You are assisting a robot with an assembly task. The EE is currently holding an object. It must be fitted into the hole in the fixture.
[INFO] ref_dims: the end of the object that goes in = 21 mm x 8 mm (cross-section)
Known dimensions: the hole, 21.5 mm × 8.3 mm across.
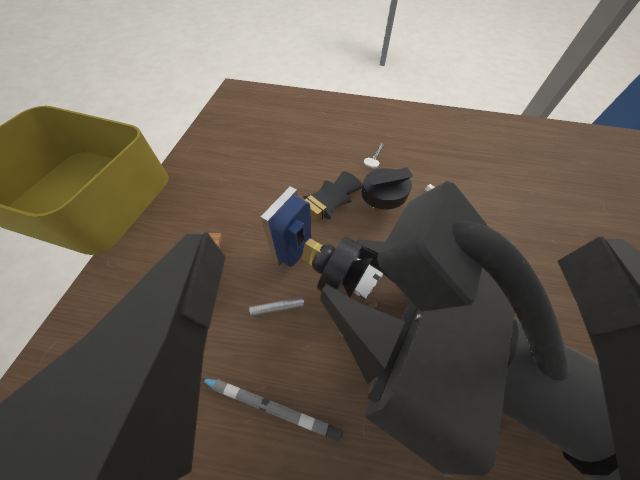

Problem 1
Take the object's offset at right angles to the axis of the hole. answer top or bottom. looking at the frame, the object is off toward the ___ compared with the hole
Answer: bottom
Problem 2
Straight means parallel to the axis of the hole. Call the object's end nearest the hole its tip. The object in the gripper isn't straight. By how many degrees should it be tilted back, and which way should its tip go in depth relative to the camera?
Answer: 4.9°, tip away from the camera
